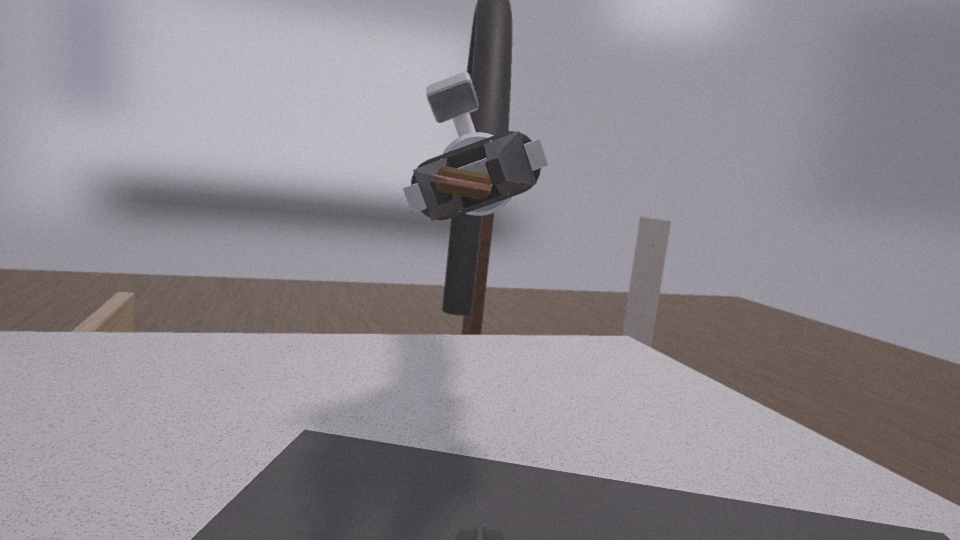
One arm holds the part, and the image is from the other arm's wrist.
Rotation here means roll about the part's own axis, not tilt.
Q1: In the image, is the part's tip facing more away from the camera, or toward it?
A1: Toward
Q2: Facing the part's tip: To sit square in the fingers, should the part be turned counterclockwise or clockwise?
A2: Counterclockwise
